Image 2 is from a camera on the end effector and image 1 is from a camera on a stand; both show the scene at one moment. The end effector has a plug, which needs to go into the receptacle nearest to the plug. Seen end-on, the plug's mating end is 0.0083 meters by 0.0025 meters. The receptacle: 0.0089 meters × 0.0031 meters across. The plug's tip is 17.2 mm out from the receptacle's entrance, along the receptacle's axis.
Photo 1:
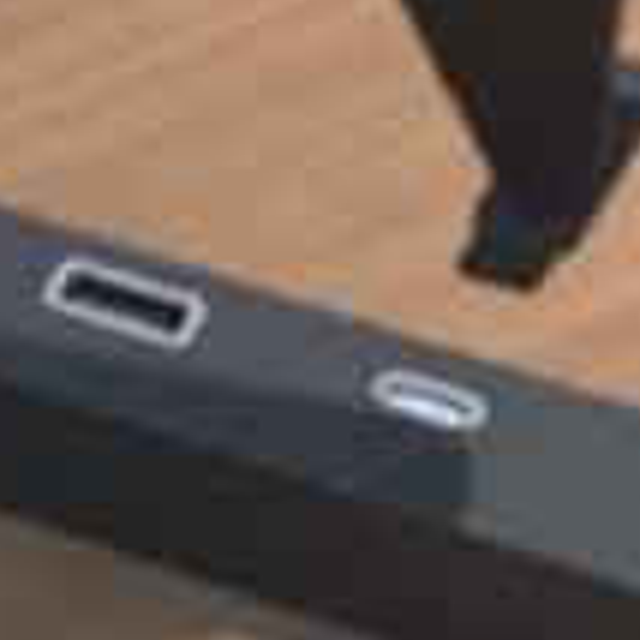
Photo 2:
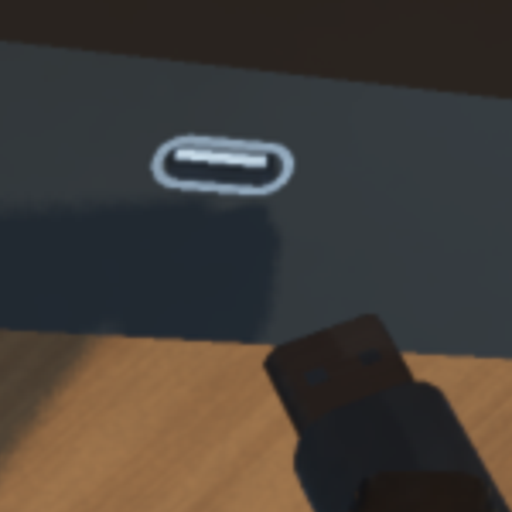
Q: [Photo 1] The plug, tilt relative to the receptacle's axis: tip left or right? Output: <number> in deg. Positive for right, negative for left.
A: -12
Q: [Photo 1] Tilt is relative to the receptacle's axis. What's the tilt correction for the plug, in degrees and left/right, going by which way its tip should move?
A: 12° right
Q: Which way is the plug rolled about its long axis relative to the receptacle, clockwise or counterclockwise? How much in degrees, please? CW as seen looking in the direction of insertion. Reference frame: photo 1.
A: Counterclockwise, 18°
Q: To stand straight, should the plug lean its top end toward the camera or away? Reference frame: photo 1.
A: away
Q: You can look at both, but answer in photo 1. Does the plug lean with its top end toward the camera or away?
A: toward
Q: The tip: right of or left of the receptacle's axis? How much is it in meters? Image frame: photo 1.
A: Right, 0.0034 m
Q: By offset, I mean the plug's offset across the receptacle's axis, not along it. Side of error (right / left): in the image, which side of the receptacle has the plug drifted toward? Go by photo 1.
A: Right
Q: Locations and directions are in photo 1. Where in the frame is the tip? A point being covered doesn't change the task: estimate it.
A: [495, 278]
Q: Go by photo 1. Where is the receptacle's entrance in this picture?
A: [429, 400]
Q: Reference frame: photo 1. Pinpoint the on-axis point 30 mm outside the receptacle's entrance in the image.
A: [483, 164]
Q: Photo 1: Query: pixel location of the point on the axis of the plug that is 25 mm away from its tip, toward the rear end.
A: [598, 106]
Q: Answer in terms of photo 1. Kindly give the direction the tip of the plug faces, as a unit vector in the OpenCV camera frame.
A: [-0.16, 0.57, 0.80]
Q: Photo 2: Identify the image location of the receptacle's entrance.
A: [223, 165]
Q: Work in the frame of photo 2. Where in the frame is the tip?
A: [321, 340]
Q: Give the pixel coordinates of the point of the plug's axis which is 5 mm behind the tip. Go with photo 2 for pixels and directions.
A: [353, 400]
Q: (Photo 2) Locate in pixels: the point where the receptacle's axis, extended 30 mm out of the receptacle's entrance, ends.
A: [313, 493]
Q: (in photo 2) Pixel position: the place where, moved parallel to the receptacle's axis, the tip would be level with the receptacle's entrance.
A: [269, 169]
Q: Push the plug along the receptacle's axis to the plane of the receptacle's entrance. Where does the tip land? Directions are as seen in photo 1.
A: [464, 411]
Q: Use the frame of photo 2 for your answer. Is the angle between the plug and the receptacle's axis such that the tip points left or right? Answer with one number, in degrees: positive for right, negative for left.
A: -9
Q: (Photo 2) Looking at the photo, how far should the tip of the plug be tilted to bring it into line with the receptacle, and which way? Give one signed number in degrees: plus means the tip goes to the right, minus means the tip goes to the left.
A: 9°
